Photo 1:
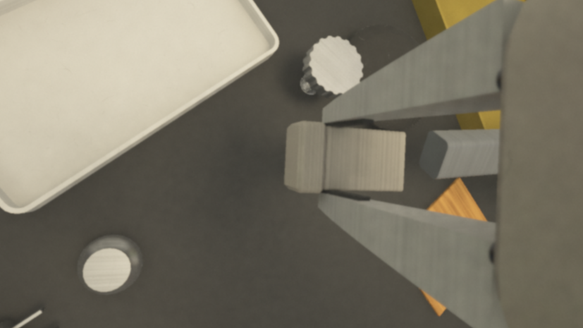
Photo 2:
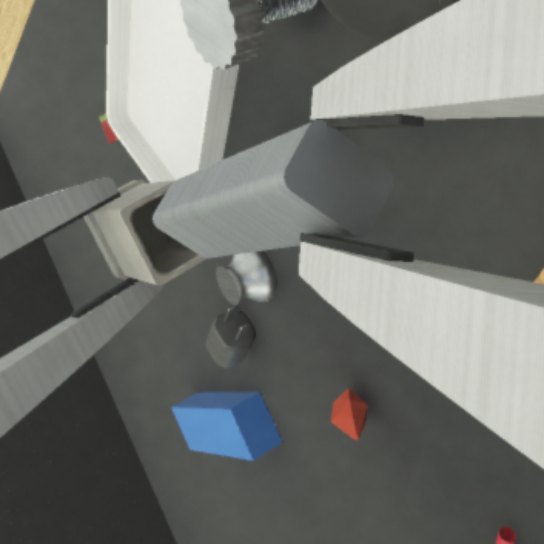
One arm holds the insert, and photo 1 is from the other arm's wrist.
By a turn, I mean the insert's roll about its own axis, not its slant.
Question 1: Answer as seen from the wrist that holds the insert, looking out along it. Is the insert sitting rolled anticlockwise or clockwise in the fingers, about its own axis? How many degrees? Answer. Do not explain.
clockwise, 29 deg
